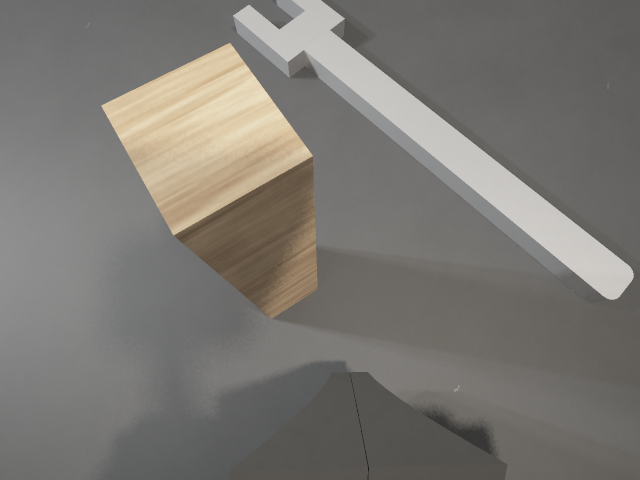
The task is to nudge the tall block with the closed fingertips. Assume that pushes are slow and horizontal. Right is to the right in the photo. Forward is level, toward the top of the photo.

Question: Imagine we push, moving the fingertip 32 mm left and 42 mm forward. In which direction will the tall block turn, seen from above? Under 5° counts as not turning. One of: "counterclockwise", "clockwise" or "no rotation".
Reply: clockwise

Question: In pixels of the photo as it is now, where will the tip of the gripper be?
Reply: (263, 274)

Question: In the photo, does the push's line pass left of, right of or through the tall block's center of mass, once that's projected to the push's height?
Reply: Left of it
